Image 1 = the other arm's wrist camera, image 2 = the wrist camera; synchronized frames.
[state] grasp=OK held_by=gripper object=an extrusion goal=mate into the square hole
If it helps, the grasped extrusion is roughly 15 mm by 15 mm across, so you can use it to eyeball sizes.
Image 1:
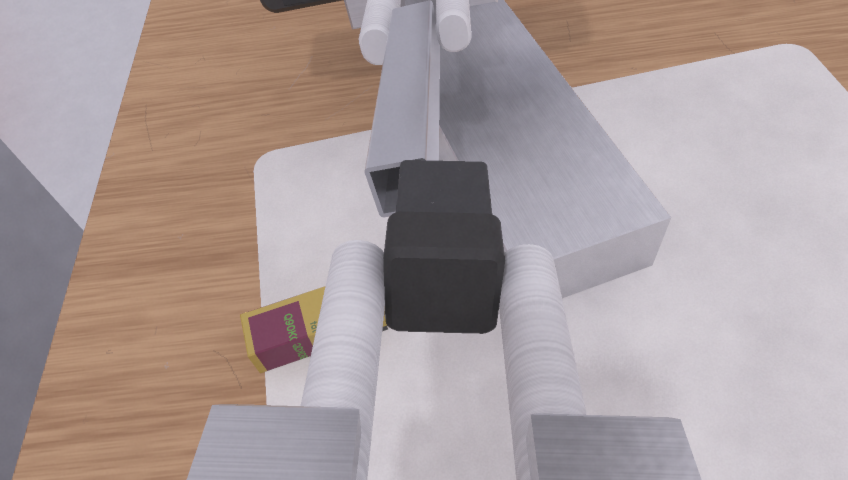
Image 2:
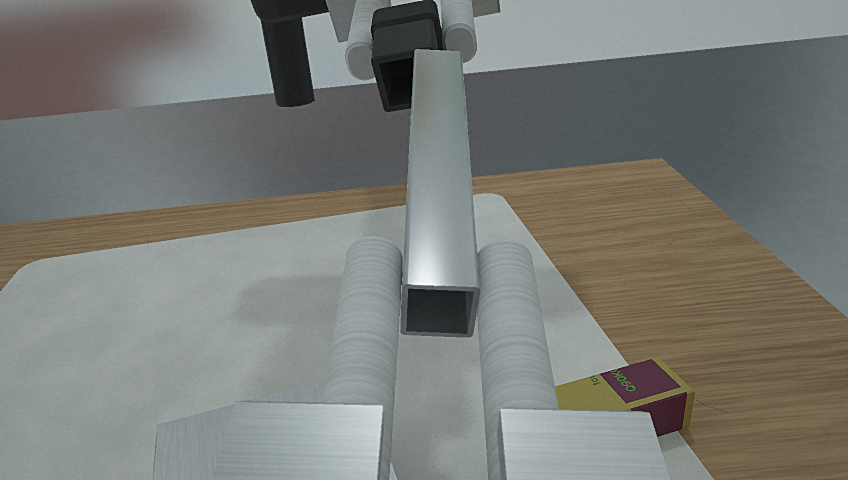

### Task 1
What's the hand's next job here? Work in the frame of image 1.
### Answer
Roll the extrusion 14 deg counterclockwise, as seen from its back end. Shift the extrusion 9.8 mm right and 1.3 mm away from the camera. Then push it straight in.

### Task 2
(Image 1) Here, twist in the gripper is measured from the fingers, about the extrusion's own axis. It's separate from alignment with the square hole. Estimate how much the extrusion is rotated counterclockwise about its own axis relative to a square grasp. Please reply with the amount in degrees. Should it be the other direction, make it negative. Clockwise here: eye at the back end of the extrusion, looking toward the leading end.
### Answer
-2

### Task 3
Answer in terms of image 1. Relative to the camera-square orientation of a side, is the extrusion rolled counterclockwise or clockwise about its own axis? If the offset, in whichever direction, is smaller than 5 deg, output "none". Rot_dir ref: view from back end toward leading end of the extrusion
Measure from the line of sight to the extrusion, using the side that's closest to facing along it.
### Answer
clockwise

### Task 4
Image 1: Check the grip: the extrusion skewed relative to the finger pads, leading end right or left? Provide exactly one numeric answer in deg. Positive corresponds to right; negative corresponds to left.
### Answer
0

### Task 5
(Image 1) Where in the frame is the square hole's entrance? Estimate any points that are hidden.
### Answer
x=442, y=196

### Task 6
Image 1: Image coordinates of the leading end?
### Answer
x=402, y=188

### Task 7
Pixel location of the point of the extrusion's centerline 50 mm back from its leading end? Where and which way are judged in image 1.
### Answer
x=410, y=91

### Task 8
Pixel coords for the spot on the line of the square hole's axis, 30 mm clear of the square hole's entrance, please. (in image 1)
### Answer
x=442, y=134

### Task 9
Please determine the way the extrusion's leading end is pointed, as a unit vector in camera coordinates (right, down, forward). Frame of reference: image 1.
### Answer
[-0.03, 0.66, -0.75]

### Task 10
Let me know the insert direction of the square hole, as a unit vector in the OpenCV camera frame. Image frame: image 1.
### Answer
[-0.03, 0.64, -0.77]

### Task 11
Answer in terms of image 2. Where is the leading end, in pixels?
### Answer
x=436, y=72

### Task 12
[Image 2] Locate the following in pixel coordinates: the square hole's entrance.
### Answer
x=407, y=81

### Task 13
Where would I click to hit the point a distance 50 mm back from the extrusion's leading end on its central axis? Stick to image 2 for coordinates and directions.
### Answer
x=437, y=162

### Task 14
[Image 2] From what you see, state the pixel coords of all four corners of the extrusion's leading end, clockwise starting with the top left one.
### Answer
x=414, y=48, x=462, y=51, x=458, y=95, x=412, y=92

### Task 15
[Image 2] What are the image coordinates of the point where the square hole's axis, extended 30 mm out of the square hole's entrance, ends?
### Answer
x=405, y=133

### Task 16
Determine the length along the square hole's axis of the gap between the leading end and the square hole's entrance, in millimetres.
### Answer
0.4 mm

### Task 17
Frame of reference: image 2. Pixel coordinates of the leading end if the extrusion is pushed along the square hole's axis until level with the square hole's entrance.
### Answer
x=436, y=72

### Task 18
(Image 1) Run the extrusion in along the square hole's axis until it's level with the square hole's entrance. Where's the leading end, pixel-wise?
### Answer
x=401, y=189
